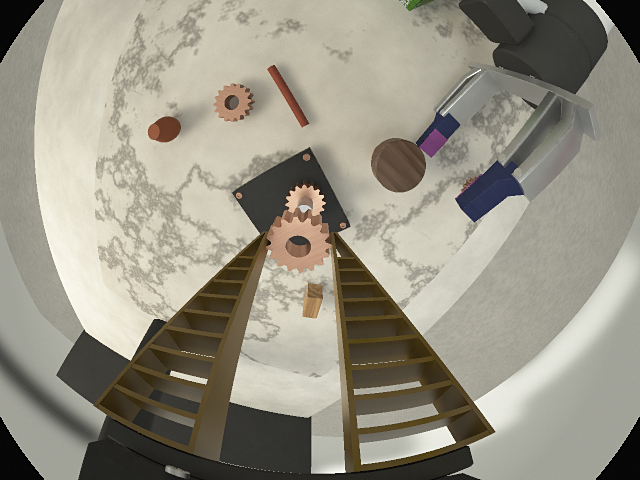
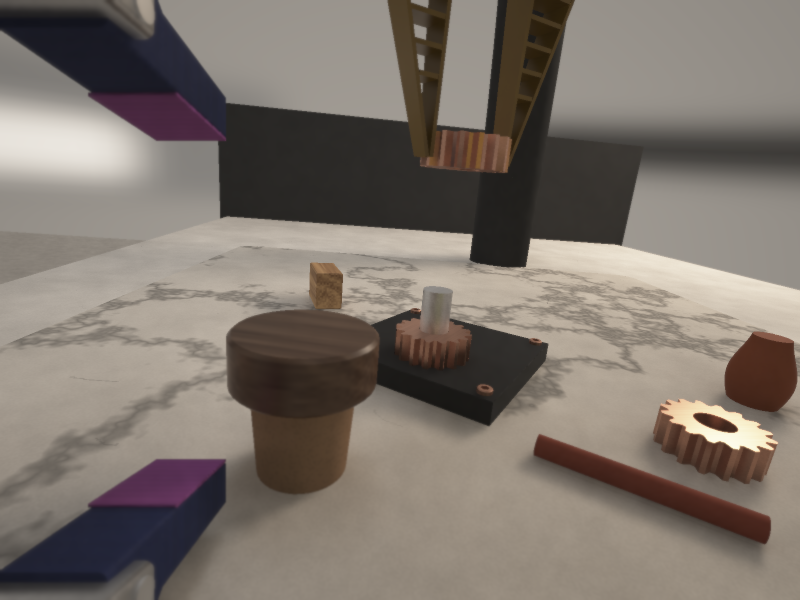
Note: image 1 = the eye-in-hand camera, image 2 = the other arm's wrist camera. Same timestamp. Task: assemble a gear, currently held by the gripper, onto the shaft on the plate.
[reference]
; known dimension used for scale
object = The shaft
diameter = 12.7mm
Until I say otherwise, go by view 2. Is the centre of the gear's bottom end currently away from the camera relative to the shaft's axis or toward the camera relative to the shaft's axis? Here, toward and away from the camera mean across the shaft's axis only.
Toward

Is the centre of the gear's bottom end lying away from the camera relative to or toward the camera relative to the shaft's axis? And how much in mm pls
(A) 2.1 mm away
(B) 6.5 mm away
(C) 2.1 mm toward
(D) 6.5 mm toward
D

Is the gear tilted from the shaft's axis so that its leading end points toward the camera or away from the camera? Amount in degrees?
0 degrees

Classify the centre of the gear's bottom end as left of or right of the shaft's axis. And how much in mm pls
Right, 4.4 mm

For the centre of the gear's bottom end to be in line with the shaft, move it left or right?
Left
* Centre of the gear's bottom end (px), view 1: (299, 235)
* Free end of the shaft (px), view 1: (304, 212)
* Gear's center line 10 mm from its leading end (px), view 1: (298, 245)
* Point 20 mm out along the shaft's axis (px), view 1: (302, 224)
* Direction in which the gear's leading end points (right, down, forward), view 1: [-0.01, -0.51, 0.86]
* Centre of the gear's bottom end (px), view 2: (462, 169)
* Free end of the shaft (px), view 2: (438, 289)
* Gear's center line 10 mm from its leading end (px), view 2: (465, 141)
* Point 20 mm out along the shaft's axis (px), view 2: (443, 243)
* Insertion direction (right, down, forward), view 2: [-0.08, 0.96, 0.26]
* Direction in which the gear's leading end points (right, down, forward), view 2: [-0.08, 0.96, 0.26]
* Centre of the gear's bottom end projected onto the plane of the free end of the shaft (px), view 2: (448, 294)
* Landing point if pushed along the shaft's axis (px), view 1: (304, 202)
